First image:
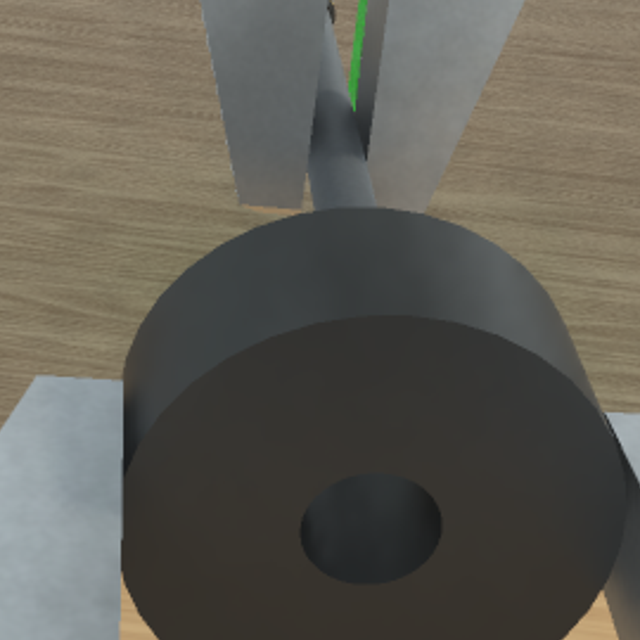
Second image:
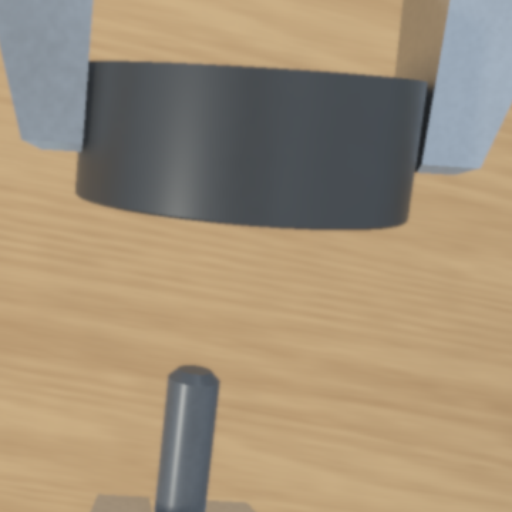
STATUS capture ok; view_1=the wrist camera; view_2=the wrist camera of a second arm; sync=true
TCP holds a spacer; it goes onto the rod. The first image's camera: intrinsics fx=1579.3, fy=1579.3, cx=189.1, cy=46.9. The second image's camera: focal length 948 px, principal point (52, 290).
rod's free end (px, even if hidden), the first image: (357, 267)
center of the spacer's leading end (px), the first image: (347, 403)
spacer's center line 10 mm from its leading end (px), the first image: (362, 485)
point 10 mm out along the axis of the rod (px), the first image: (370, 329)
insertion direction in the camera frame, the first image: [-0.02, -0.41, 0.91]
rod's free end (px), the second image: (194, 369)
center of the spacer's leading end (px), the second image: (236, 205)
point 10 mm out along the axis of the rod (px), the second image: (203, 287)
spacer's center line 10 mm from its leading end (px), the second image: (245, 117)
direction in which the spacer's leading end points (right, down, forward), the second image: [-0.06, 0.98, 0.21]
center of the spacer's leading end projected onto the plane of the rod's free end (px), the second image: (217, 369)
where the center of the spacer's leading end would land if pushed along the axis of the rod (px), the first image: (325, 273)

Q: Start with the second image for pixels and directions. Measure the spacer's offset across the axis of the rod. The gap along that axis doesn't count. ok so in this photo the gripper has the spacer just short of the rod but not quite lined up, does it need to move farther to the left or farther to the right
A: farther to the left

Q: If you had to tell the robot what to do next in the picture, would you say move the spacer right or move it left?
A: I'd say move it left.

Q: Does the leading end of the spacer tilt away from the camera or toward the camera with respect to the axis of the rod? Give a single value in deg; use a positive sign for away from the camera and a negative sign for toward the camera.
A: 0

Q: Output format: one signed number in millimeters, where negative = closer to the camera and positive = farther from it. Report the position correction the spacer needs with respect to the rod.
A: -1.5

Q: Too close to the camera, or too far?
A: Too far.
